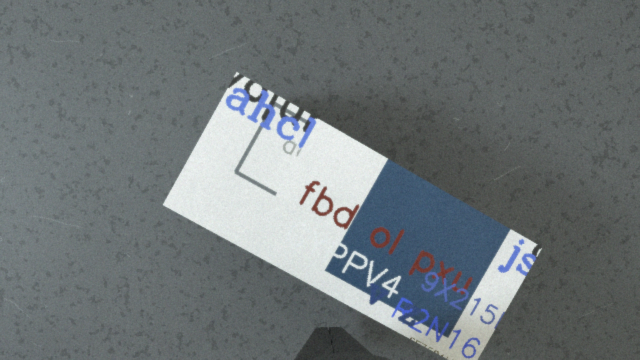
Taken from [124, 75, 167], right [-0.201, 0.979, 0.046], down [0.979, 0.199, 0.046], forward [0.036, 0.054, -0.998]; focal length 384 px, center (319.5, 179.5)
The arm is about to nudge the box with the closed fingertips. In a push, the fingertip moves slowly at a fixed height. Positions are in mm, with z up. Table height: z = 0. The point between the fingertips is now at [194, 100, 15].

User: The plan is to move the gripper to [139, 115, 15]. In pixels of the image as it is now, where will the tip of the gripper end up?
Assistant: [391, 219]

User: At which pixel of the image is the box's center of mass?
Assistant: [347, 215]

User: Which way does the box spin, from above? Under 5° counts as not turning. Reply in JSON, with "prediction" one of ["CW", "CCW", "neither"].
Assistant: {"prediction": "CCW"}
